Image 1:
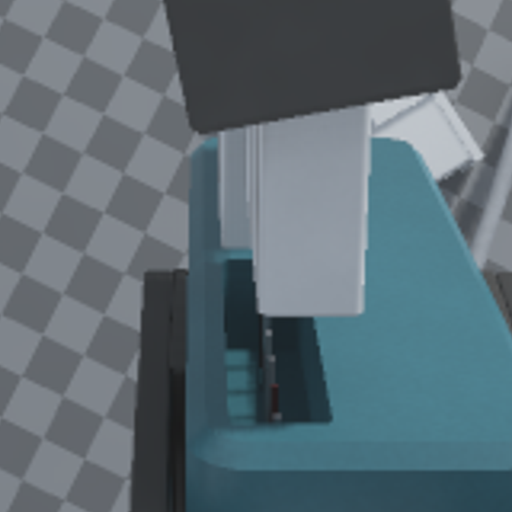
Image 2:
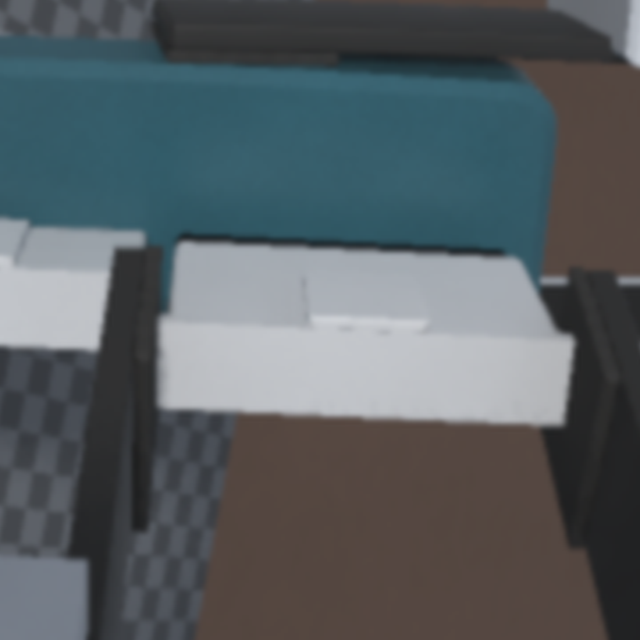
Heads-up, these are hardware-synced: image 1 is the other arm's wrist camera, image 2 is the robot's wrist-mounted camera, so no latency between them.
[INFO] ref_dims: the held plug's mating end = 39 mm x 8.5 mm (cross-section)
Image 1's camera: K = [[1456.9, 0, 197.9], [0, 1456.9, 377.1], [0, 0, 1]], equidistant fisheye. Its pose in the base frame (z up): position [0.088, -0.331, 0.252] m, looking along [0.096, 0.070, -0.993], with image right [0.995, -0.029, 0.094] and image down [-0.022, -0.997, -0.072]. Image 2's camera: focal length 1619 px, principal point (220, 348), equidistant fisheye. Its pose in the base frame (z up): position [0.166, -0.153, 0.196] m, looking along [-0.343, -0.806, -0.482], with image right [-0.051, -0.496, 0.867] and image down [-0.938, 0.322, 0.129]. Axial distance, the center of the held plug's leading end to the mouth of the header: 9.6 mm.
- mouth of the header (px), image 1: (270, 331)
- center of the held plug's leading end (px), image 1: (296, 236)
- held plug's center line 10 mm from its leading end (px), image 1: (298, 133)
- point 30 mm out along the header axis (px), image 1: (276, 19)
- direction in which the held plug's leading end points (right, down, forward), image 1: [0.00, 0.91, 0.42]
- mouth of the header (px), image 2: (340, 276)
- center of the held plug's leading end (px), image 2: (348, 285)
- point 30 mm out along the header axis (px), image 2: (357, 371)
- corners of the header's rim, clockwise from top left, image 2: (176, 233), (507, 249), (499, 318), (174, 303)
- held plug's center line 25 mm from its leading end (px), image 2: (364, 368)
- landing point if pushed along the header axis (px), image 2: (343, 258)
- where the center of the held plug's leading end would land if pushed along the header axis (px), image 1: (293, 331)
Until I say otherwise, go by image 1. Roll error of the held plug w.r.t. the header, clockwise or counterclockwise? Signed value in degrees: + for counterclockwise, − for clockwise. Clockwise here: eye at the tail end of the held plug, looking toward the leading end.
0
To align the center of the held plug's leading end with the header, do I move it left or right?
left
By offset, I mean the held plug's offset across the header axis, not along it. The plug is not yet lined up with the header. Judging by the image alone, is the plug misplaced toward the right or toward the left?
Toward the right
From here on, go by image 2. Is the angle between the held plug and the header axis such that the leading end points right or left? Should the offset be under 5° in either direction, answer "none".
none
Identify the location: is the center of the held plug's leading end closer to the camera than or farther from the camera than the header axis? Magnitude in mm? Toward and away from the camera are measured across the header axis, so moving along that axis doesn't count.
closer, 2.1 mm
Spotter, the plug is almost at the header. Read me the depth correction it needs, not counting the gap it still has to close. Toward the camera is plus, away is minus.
-2.1 mm
